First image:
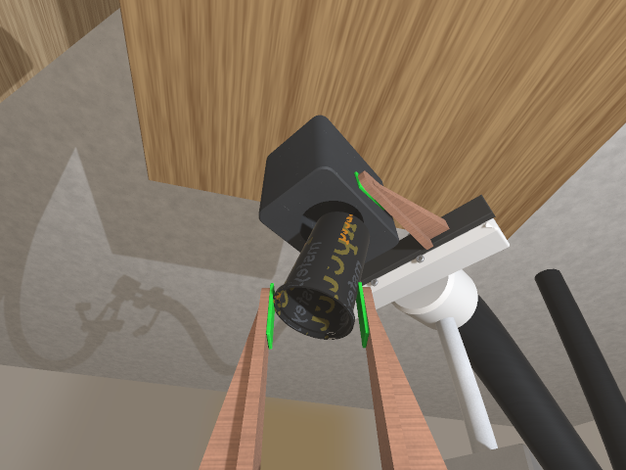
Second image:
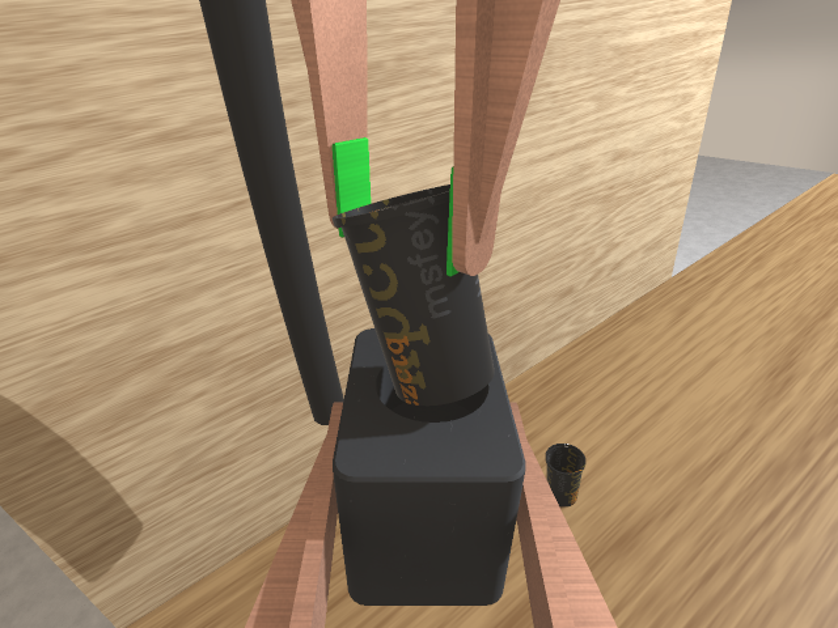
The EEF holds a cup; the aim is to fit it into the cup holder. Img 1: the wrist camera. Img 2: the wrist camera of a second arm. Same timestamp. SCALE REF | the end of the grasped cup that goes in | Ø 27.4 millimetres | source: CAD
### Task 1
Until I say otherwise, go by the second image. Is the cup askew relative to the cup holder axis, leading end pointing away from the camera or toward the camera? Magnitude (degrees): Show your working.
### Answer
If it were straight, the cup would be seen about 52° from end-on
It's seen about 64° from end-on
Its tail end leans 64 - 52 = 12° away from the camera, so its leading end points toward the camera
Answer: Toward, 12°
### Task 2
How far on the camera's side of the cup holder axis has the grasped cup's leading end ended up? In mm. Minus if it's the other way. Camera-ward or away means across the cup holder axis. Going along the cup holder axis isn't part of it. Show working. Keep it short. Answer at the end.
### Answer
The second image: leading end at (444, 379), cup holder at (431, 382)
The first image: leading end at (342, 234), cup holder at (331, 226)
Let g be the gap along the axis, d the offset away from the second image's camera, and s the offset to the right in the second image
s ≈ 3.5 mm
In the second image it looks 1.1 mm out along the axis: 0.78 g + 0.63 d - 0.01 s = 1.1
In the first image it looks 4.1 mm out along the axis: 0.66 g - 0.64 d - 0.38 s = 4.1
Solving: g = 4.5 mm, d = -3.8 mm
Answer: 3.8
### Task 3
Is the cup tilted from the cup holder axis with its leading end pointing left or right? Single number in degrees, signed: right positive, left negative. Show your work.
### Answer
Leading end at (444, 379)
30 mm back along its center line: (418, 274)
If it were straight, that would be at (449, 280)
The difference has a component of 31.3 px left
At about 4.06 px/mm, that's 31.3 / 4.06 = 7.7 mm
Its tail end leans asin(7.7 / 30) = 15° that way, so its leading end points right
Answer: 15
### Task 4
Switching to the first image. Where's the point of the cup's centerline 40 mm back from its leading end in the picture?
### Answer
(318, 296)
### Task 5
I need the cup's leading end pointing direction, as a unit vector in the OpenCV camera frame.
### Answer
[0.31, -0.66, 0.69]
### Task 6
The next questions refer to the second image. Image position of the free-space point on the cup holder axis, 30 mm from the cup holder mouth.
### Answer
(434, 289)
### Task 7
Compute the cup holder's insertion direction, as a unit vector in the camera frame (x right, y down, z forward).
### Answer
[0.00, 0.85, 0.52]
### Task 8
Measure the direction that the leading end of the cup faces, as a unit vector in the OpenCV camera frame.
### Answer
[0.24, 0.92, 0.31]
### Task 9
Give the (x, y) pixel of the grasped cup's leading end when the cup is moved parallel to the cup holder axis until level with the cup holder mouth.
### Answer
(443, 391)
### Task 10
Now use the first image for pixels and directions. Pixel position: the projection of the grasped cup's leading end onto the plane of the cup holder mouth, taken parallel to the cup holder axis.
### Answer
(341, 227)
